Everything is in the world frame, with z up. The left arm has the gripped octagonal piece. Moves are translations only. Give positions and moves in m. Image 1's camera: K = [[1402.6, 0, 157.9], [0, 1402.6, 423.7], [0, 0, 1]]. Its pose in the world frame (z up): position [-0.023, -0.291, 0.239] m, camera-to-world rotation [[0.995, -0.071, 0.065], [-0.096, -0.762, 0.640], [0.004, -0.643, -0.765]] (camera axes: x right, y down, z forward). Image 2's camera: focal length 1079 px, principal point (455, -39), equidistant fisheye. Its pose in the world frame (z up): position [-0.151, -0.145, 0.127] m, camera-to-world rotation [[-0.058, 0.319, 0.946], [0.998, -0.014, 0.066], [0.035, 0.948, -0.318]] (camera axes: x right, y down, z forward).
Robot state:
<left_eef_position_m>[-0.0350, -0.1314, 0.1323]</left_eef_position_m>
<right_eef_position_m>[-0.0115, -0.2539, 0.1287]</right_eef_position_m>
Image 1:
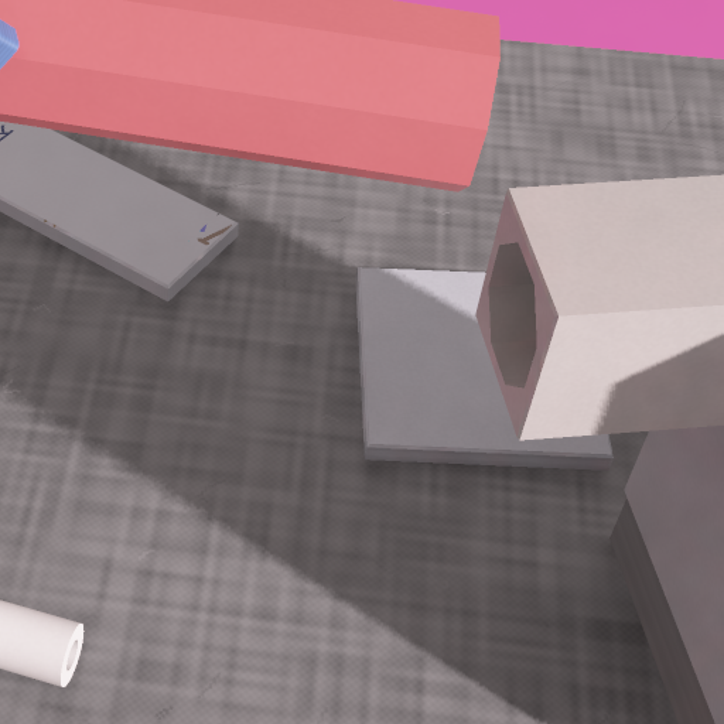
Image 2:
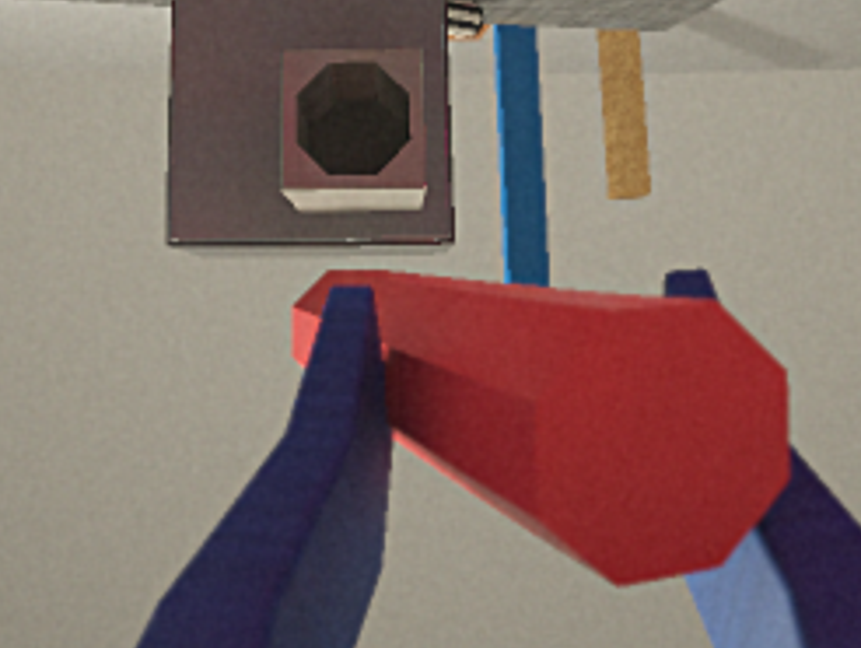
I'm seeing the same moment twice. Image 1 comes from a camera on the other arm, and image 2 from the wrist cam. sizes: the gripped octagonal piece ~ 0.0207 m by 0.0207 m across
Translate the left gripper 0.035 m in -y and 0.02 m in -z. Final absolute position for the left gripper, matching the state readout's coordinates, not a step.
[-0.0350, -0.1664, 0.1123]
